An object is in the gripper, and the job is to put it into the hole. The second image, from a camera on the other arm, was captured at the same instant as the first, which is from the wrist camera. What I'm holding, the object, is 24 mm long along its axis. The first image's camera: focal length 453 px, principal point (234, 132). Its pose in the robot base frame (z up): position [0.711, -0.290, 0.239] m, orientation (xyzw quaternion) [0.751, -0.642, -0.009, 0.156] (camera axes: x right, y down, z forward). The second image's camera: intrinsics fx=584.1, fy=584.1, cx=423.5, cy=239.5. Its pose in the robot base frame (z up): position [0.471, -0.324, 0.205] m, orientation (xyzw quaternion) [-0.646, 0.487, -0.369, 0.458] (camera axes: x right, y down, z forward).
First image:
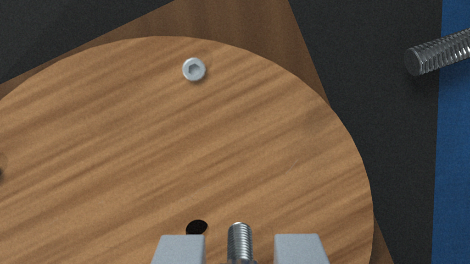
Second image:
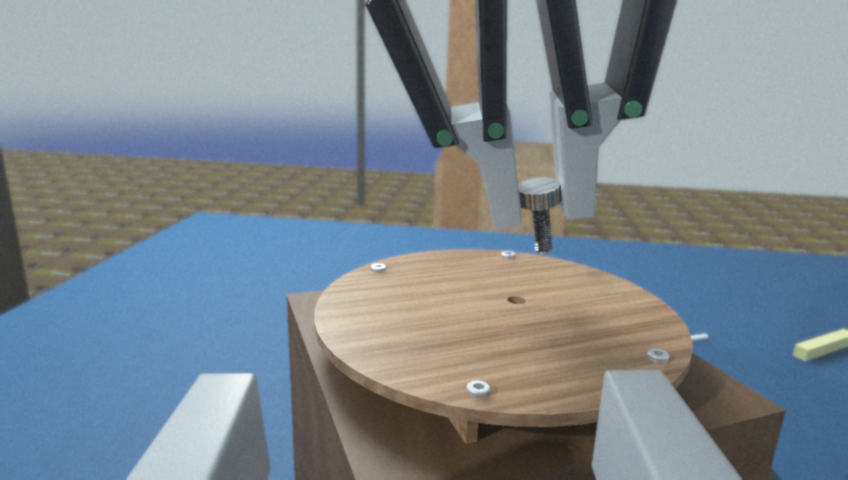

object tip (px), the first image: (239, 231)
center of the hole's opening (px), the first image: (197, 230)
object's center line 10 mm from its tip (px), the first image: (240, 259)
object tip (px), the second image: (543, 250)
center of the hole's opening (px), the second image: (516, 300)
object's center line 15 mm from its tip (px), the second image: (540, 210)
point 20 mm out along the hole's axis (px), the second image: (521, 244)
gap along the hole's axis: 16 mm
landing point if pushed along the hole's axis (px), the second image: (539, 293)
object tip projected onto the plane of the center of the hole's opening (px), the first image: (228, 204)

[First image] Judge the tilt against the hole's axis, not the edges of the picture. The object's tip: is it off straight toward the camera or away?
Toward, by 7°.

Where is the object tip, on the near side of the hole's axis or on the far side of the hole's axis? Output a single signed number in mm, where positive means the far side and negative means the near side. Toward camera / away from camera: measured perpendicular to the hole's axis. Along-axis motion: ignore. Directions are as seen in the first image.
-4

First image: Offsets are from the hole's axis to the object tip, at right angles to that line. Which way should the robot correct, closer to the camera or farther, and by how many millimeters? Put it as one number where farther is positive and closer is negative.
+4 mm

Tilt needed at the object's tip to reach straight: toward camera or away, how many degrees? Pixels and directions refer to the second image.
Toward, 11°
